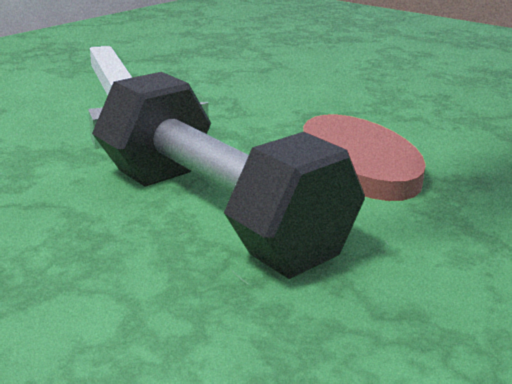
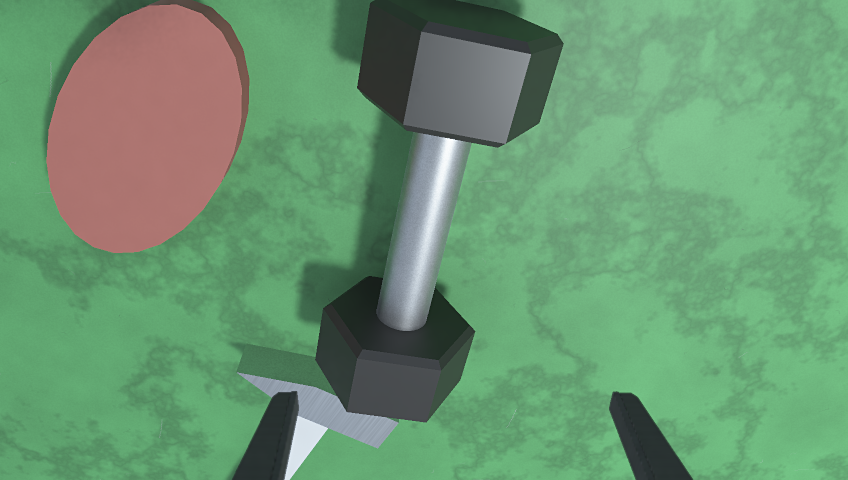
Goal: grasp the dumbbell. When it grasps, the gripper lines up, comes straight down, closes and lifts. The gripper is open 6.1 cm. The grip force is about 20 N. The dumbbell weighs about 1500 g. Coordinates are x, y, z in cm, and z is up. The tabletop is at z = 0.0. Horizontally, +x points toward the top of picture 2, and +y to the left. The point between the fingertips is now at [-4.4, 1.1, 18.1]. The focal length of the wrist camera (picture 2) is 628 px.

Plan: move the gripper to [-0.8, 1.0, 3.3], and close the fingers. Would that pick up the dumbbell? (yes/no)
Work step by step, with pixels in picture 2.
Open fingertips: [350, 39] and [515, 42]
Their height above the table: 3.3 cm
Way in: a finger hits the dumbbell at [530, 56].
Answer: no
